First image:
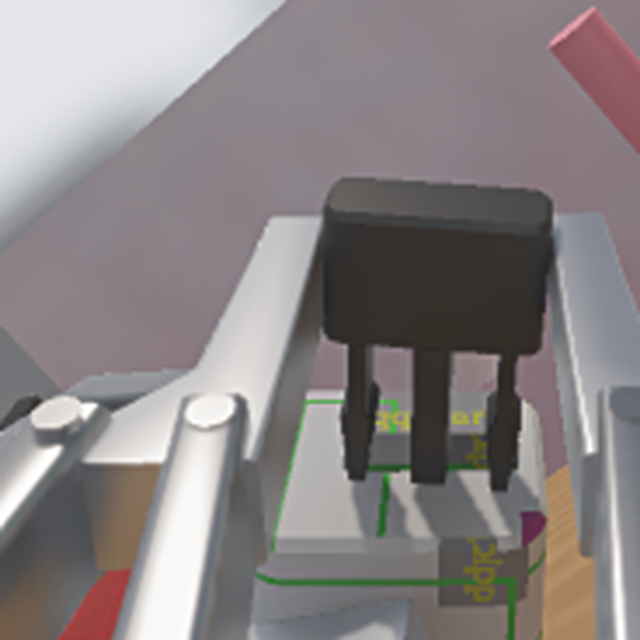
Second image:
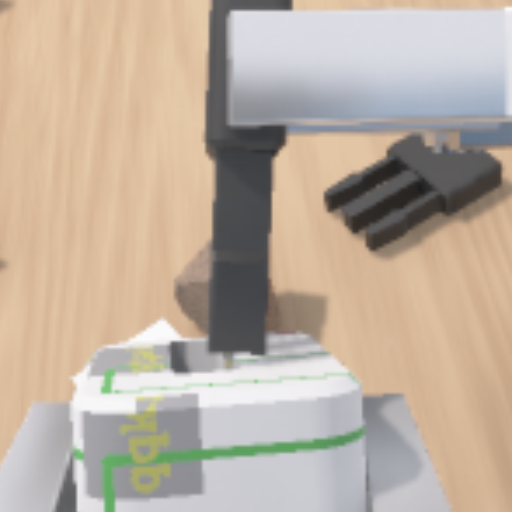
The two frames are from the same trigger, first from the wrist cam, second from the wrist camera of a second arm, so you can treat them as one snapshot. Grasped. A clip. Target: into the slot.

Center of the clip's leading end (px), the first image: (430, 467)
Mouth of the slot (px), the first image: (432, 452)
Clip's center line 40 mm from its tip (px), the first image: (437, 252)
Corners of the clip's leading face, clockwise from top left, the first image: (356, 442), (509, 453), (507, 493), (347, 481)
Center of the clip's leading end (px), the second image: (234, 342)
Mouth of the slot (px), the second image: (201, 354)
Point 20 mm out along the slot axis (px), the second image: (193, 213)
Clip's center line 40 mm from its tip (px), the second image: (246, 62)
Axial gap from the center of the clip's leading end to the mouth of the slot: 1.4 mm
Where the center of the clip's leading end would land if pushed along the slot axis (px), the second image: (235, 352)
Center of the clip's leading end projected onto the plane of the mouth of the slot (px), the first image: (430, 474)
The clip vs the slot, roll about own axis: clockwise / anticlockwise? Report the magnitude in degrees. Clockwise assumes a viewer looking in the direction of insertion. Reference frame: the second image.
Clockwise, 4°
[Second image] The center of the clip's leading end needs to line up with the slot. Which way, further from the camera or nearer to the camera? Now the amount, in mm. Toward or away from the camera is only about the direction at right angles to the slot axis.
Nearer, 0.1 mm
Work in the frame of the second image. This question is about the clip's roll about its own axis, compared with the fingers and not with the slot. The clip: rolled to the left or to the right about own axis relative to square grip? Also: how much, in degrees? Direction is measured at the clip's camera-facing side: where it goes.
Left, 4°
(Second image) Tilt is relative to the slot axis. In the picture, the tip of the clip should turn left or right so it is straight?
right
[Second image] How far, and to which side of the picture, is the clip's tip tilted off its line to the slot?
5° to the left
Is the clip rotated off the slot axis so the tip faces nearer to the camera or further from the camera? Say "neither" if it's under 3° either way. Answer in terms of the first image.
Further
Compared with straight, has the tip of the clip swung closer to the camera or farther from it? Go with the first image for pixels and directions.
farther
